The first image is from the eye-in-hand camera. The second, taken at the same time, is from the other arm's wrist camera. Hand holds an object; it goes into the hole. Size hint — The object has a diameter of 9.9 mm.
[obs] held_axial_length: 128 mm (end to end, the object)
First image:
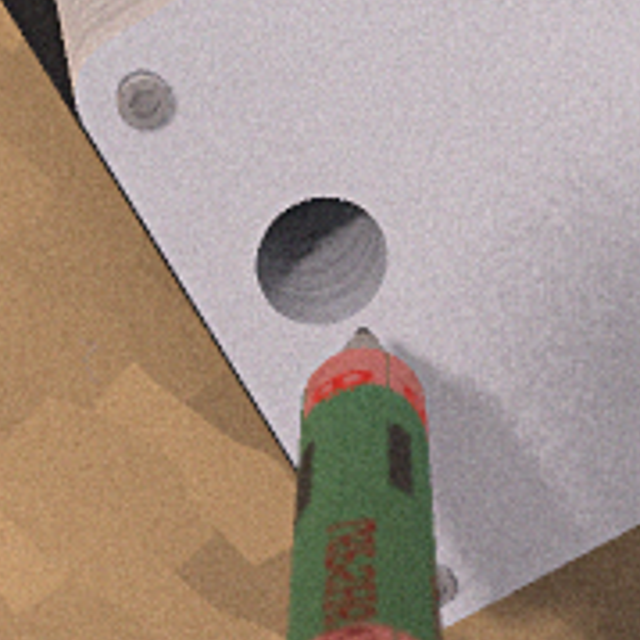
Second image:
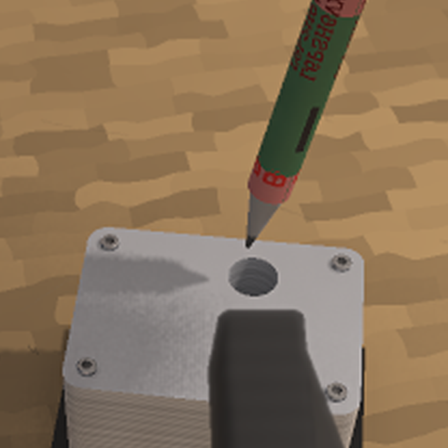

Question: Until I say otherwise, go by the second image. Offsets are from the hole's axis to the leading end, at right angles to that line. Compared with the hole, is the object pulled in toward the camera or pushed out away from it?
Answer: Pulled in
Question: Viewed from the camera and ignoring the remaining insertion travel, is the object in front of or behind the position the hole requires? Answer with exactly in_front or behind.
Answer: in_front
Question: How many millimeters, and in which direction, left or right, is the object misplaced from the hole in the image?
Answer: 2.0 mm, left
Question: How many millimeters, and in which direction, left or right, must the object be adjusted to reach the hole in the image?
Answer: 2.0 mm, right
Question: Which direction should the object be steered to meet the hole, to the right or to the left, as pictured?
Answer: It should be steered to the right.
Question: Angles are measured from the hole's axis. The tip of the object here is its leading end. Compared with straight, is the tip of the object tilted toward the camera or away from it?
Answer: The tip is tilted 6° toward the camera.
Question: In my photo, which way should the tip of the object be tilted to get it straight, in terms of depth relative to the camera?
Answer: Away from the camera
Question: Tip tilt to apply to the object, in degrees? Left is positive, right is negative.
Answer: -11°
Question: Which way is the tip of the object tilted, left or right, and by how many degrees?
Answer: Left, 11 degrees
